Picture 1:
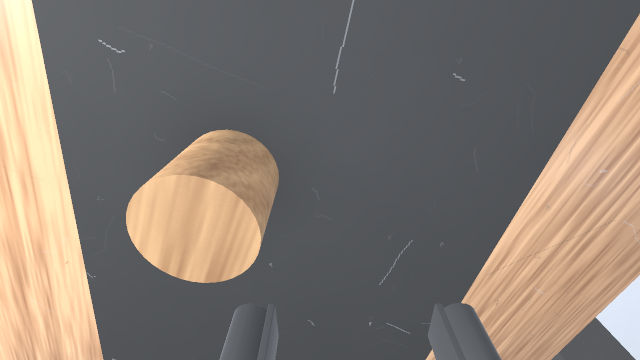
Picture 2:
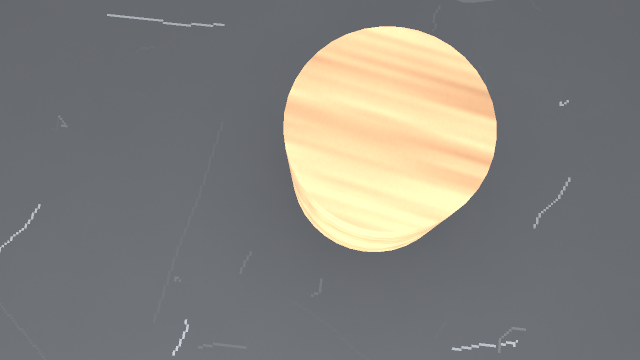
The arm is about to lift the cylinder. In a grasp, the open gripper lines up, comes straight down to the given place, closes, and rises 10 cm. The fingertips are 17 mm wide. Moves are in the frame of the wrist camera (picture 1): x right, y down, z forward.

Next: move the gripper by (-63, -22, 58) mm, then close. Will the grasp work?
No

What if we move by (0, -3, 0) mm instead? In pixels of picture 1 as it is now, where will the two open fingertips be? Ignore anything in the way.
(277, 311) and (430, 310)

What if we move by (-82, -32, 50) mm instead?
(136, 215) and (239, 214)
